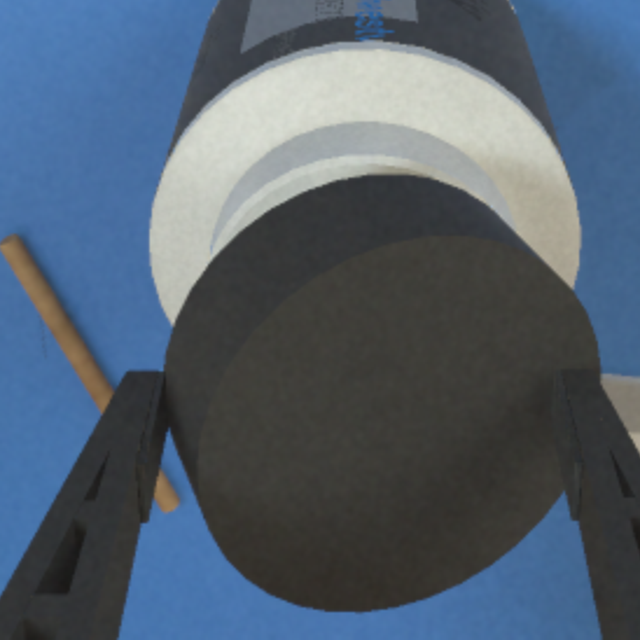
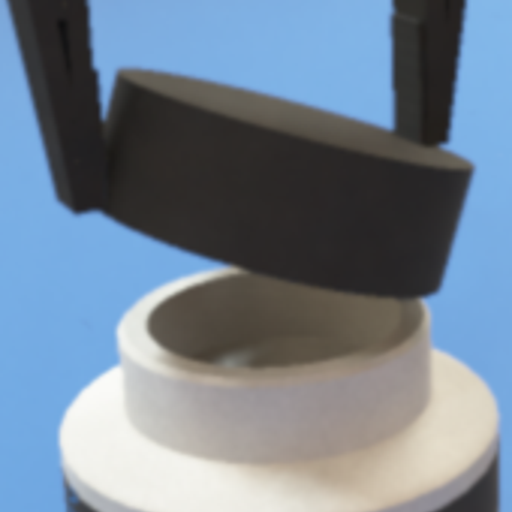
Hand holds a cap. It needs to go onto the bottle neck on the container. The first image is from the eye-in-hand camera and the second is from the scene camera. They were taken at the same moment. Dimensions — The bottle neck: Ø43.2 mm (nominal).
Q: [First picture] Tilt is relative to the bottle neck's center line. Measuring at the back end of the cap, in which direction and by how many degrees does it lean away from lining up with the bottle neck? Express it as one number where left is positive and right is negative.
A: -20°
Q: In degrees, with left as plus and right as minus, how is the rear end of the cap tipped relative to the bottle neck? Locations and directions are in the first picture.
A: -20°
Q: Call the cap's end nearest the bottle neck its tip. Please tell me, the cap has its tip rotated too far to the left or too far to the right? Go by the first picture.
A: Too far to the left.
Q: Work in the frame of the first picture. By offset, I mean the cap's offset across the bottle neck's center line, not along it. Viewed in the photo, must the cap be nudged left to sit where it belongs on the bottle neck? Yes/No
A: No
